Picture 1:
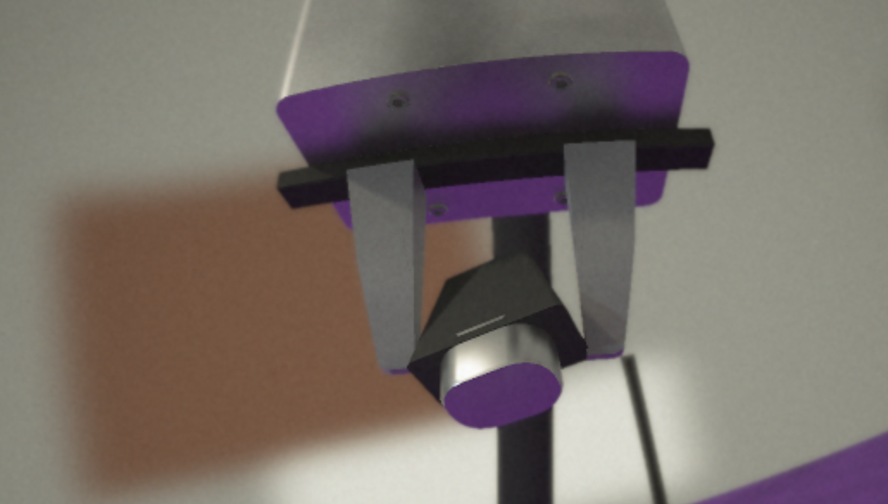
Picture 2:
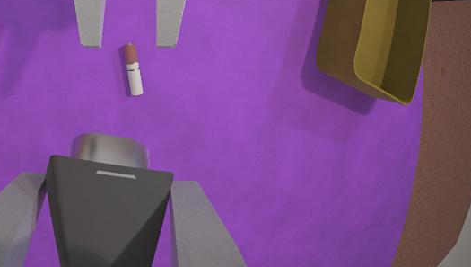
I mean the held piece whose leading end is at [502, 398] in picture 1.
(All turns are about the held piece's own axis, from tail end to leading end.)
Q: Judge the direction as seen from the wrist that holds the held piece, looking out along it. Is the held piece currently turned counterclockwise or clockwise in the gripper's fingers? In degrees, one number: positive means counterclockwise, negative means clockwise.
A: -19

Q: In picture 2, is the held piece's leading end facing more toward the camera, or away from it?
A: away
